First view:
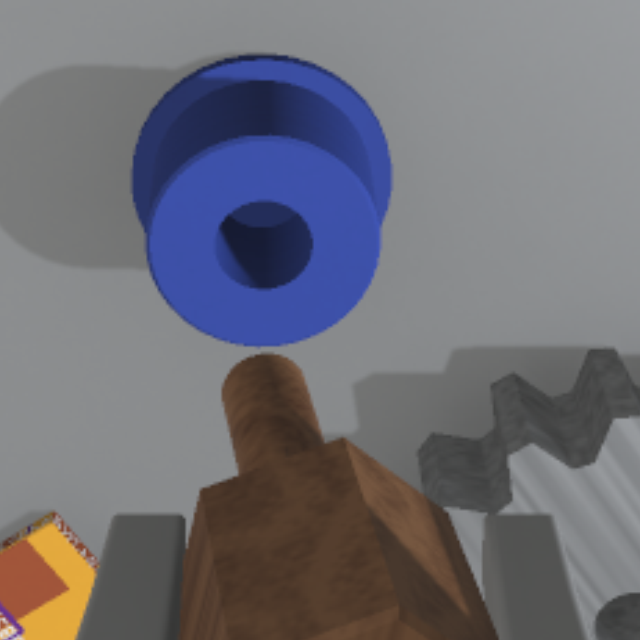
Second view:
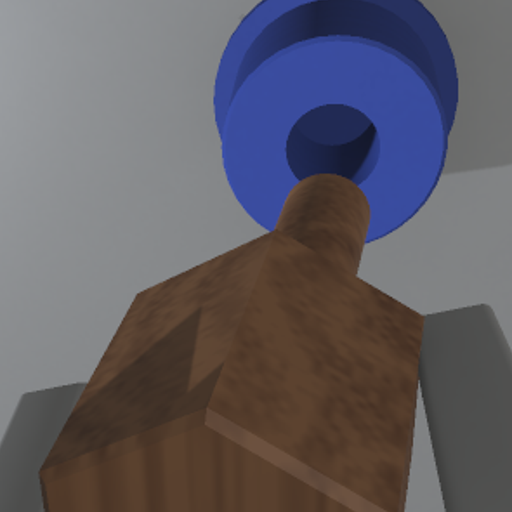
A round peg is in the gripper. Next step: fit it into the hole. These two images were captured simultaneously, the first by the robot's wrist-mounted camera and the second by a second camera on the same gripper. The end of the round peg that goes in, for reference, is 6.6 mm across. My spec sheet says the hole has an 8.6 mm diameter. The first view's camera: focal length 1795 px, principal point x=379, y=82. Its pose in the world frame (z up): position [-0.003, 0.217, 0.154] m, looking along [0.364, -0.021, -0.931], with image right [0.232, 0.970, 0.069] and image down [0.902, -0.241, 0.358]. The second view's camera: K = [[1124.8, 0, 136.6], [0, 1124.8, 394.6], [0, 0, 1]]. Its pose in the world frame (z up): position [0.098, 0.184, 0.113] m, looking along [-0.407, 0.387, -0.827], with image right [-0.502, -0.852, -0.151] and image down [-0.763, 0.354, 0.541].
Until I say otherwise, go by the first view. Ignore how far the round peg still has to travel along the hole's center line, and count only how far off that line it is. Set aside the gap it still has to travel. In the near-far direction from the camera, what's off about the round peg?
It's too far from the camera.
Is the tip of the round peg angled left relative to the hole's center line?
Yes
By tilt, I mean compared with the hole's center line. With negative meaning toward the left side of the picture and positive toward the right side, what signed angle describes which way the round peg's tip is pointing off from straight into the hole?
-7°
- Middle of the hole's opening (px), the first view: x=263, y=245
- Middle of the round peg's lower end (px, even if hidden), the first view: x=262, y=385
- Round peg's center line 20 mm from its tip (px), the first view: x=302, y=534
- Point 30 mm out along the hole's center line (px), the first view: x=267, y=430
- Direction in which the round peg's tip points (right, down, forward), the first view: [-0.20, -0.35, 0.92]
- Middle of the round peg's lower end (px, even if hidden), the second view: x=328, y=209
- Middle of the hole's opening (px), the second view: x=332, y=149
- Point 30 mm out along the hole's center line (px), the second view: x=329, y=303
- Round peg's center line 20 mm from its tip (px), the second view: x=284, y=345
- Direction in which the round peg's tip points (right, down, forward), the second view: [0.27, -0.56, 0.78]
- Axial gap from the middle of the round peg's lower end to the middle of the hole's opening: 1.95 cm
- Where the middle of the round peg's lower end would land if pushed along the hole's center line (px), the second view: x=330, y=122
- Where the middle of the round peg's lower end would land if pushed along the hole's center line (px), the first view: x=260, y=271
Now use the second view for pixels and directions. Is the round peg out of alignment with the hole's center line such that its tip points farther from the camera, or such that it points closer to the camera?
Closer
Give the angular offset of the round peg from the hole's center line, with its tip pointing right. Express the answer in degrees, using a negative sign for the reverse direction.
7
